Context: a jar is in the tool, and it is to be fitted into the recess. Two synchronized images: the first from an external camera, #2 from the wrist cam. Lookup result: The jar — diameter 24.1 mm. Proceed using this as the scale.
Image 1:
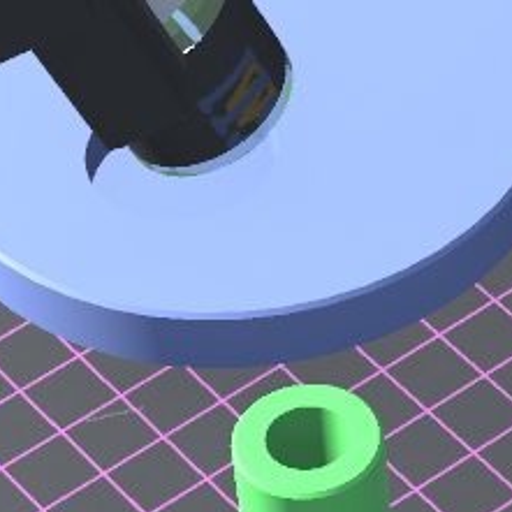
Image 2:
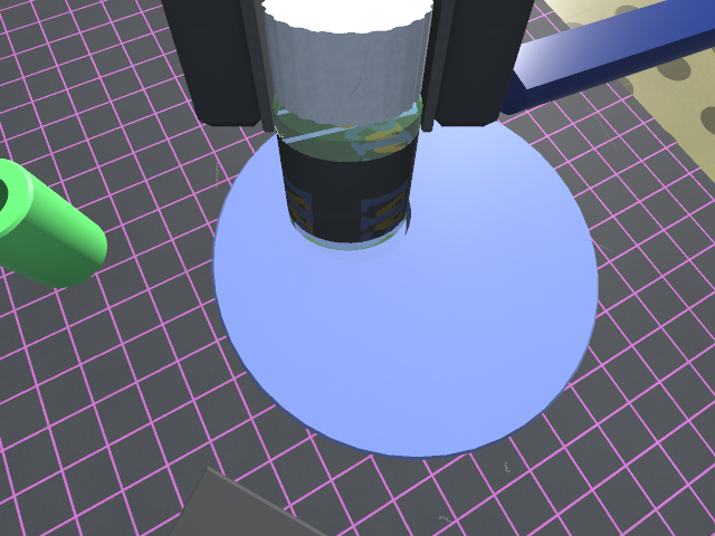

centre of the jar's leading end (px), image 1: (215, 111)
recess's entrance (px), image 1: (181, 151)
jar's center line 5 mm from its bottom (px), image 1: (199, 87)
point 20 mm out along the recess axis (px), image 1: (165, 38)
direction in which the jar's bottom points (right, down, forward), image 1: [0.39, 0.50, 0.78]
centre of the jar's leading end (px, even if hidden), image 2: (347, 213)
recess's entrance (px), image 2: (355, 209)
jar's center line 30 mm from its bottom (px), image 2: (347, 68)
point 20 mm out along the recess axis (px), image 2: (361, 160)
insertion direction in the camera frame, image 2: [-0.04, 0.33, 0.94]
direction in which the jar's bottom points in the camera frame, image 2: [0.00, 0.64, 0.77]
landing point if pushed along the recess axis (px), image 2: (346, 229)
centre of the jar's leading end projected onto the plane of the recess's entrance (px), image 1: (221, 156)
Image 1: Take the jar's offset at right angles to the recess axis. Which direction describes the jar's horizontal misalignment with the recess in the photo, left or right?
Right
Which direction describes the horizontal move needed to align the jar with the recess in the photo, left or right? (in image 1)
Left
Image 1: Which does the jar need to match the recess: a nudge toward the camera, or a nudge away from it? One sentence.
It needs a nudge away from the camera.
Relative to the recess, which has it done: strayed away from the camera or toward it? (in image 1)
toward
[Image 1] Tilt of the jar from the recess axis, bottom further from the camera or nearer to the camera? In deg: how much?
further, 3.1 degrees
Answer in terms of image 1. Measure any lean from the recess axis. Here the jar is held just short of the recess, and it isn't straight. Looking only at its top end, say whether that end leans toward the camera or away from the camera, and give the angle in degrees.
Toward the camera, 3.1°
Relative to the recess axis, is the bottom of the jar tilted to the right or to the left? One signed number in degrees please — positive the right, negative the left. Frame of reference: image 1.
20.4
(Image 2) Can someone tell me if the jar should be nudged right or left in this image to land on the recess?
It should be nudged right.
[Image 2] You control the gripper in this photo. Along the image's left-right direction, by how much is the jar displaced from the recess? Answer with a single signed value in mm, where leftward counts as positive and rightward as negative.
+1.6 mm
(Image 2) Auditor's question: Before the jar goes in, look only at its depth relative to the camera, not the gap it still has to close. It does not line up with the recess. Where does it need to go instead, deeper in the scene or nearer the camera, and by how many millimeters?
Deeper in the scene, 5.4 mm
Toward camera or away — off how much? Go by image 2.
5.4 mm toward the camera.
